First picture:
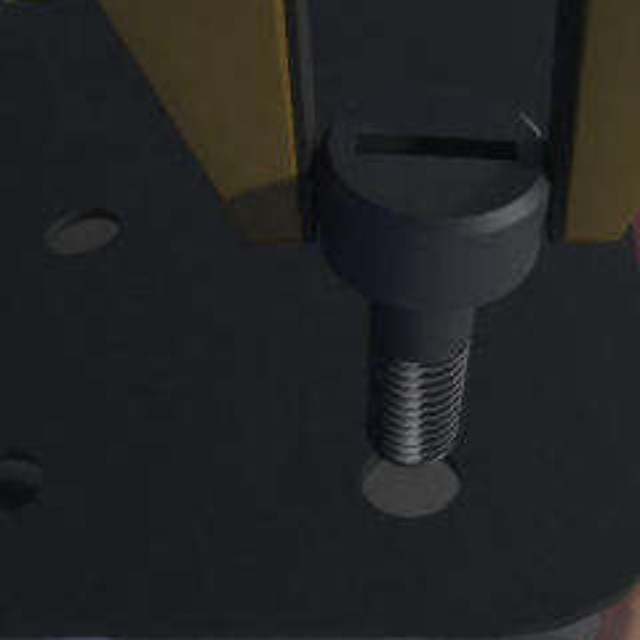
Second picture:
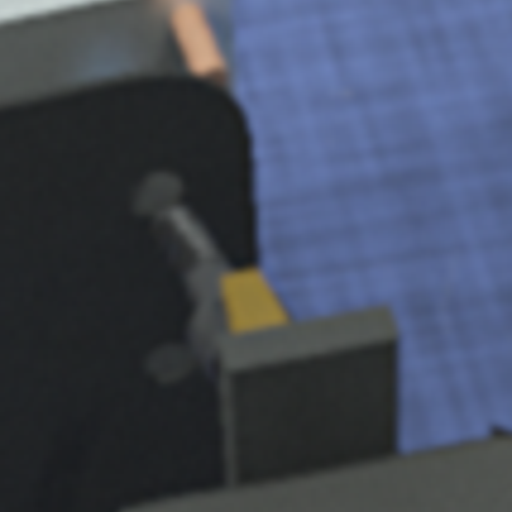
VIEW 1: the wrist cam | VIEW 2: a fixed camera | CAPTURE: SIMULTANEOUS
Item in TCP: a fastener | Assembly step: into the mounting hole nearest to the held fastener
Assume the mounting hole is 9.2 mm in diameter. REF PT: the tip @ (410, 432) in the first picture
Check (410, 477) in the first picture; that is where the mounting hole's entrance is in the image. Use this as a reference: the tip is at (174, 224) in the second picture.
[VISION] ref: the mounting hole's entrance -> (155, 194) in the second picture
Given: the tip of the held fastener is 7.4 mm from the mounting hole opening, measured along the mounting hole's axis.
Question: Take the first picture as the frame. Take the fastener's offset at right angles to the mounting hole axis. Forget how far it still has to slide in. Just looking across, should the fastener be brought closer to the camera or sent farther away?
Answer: farther away

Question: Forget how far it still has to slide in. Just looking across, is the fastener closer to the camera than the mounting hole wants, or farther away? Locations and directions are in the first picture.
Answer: closer

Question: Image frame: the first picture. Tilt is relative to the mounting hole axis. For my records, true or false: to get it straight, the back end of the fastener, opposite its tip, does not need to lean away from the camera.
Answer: False

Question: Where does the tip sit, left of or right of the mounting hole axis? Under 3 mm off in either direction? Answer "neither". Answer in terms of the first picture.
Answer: neither

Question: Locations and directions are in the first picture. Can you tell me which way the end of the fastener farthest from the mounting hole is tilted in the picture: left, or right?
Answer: Right
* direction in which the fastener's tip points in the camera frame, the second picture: [-0.41, -0.59, 0.69]
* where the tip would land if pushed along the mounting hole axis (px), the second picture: (162, 192)
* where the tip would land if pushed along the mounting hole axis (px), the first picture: (412, 487)

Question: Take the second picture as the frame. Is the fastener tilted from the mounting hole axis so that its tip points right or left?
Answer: left

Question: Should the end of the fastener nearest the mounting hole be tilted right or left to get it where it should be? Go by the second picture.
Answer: right
